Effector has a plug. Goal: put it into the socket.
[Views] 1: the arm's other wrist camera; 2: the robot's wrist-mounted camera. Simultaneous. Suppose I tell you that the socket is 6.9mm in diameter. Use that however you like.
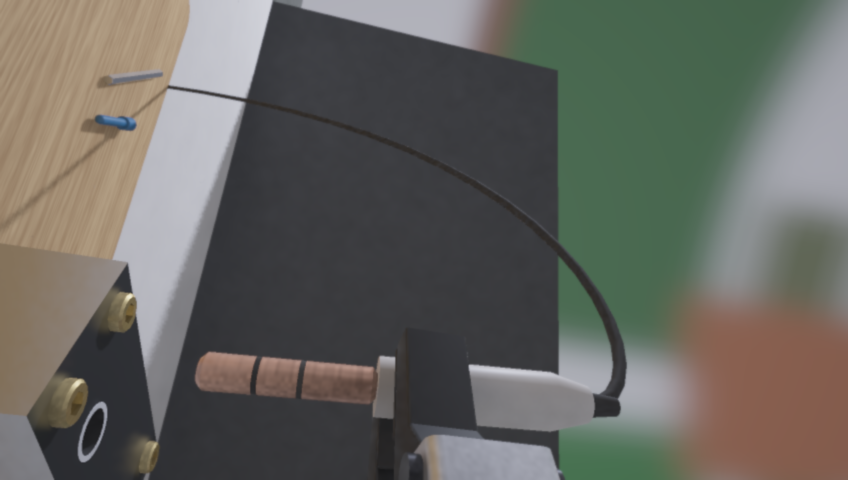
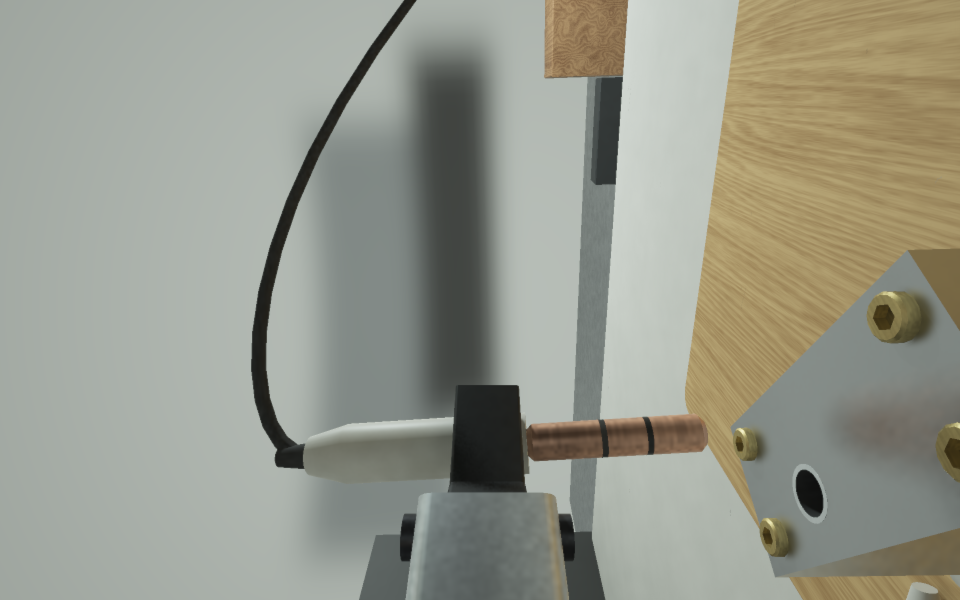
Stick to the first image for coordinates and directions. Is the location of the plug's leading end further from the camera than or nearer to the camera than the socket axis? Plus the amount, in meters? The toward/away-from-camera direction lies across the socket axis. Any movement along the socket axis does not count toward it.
further, 0.003 m

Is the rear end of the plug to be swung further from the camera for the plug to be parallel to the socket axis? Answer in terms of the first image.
yes
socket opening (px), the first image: (93, 431)
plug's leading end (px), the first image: (200, 370)
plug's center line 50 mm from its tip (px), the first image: (486, 395)
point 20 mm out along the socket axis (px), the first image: (230, 444)
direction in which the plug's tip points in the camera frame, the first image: [-0.99, -0.12, -0.11]
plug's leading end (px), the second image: (703, 432)
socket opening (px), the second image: (809, 493)
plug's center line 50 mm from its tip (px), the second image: (414, 449)
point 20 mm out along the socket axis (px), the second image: (677, 495)
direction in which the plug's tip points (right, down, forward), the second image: [0.99, -0.08, -0.07]
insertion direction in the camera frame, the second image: [1.00, -0.03, -0.02]
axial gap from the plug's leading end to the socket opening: 0.012 m
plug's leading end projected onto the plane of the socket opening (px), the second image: (776, 430)
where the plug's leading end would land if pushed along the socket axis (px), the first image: (122, 361)

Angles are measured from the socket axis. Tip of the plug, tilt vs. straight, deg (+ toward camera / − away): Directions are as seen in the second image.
4°

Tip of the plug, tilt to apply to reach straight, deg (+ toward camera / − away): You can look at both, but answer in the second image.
-4°
